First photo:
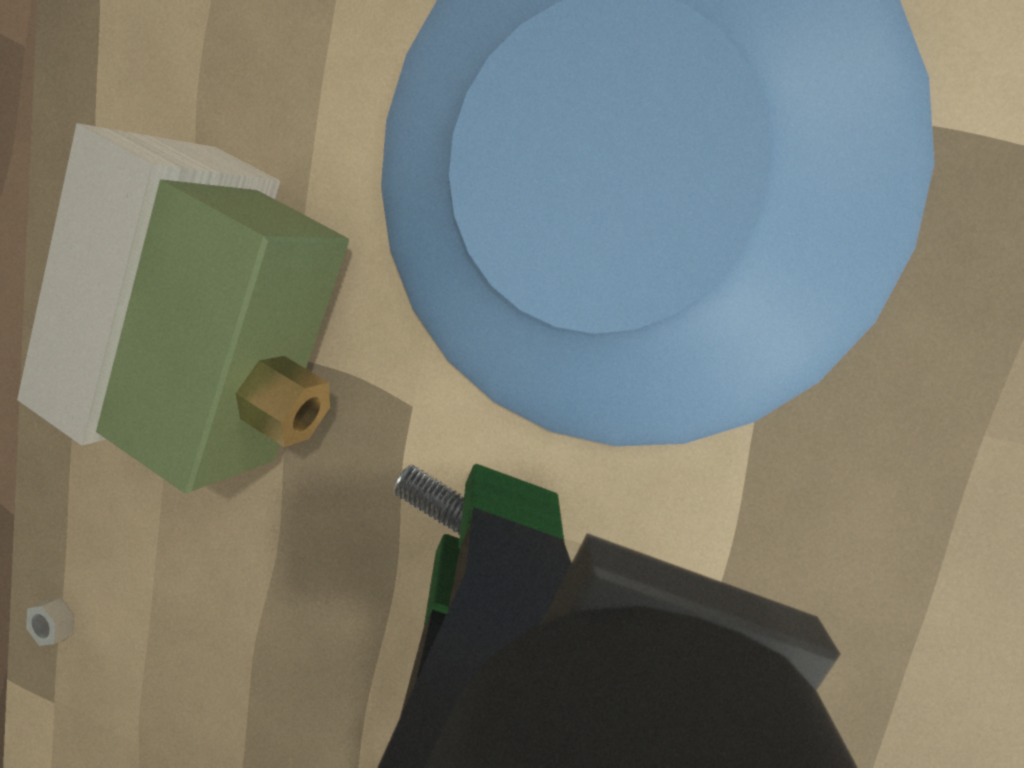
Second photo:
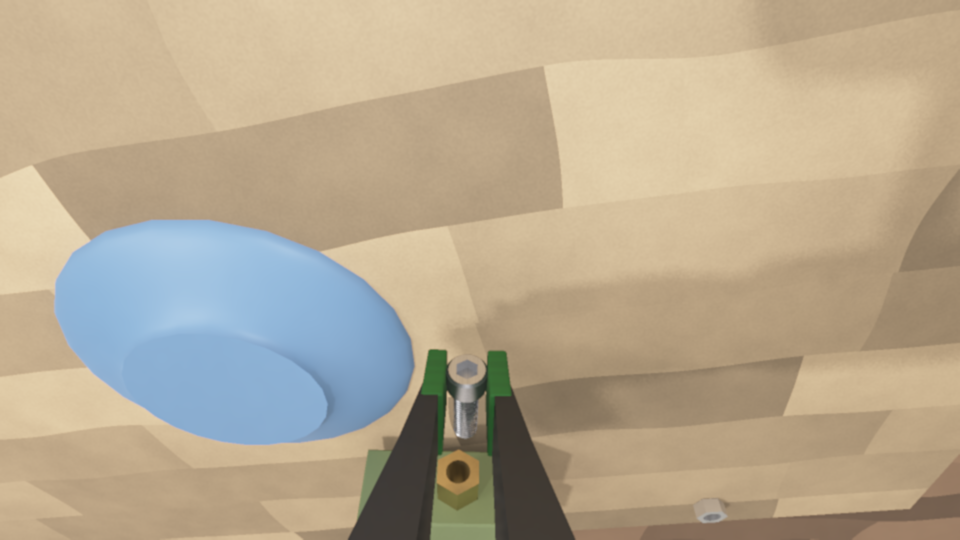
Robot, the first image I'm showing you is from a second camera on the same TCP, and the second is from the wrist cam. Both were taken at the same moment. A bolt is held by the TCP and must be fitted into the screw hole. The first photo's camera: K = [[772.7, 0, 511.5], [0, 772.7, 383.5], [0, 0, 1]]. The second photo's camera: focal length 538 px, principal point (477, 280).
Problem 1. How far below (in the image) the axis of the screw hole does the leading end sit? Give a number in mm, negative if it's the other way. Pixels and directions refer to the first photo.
0.8
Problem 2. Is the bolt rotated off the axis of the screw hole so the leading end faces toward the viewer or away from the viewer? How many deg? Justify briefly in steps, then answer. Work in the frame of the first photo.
If it were straight, the bolt would be seen about 71° from end-on
It's seen about 71° from end-on
Its tail end leans 71 - 71 = 0°
Answer: 0°
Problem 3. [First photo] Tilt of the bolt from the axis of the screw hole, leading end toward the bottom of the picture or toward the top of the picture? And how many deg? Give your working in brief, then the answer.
Leading end at (403, 479)
10 mm back along its center line: (440, 502)
If it were straight, that would be at (440, 502)
The difference has a component of 0.0 px toward the bottom of the picture
At about 4.69 px/mm, that's 0.0 / 4.69 = 0.0 mm
Its tail end leans asin(0.0 / 10) = 0° that way
Answer: 0°
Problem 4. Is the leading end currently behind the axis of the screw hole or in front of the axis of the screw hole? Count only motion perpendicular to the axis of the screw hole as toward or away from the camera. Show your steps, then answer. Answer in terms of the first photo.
The first photo: leading end at (403, 479), screw hole at (306, 414)
The second photo: leading end at (465, 428), screw hole at (458, 471)
Let g be the gap along the axis, d the offset away from the first photo's camera, and s the offset downward in the first photo
s ≈ 0.8 mm
In the first photo it looks 25.1 mm out along the axis: 0.89 g + 0.46 d = 25.1
In the second photo it looks 13.7 mm out along the axis: 0.44 g + 0.78 d - 0.45 s = 13.7
Solving: g = 26.7 mm, d = 3.0 mm
Answer: Behind
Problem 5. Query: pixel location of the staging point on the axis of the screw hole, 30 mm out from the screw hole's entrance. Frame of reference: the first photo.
(413, 480)
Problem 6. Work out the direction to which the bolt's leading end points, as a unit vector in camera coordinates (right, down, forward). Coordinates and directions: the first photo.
[-0.84, -0.47, 0.27]
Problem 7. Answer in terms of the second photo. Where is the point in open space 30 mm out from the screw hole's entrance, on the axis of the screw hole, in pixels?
(458, 429)
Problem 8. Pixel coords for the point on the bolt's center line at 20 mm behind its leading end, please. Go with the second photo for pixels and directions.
(466, 394)
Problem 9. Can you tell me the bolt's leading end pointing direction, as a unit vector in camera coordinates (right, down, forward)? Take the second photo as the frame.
[-0.03, 0.71, 0.70]
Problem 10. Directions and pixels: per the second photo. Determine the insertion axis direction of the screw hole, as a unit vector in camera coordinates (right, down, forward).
[-0.03, 0.71, 0.70]
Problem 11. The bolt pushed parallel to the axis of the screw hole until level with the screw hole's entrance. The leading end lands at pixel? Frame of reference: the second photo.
(464, 465)
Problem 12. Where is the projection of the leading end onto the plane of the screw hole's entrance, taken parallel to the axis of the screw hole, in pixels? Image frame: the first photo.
(310, 421)
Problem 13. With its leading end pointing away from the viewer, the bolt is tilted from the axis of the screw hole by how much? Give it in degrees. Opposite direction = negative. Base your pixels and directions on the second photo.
0
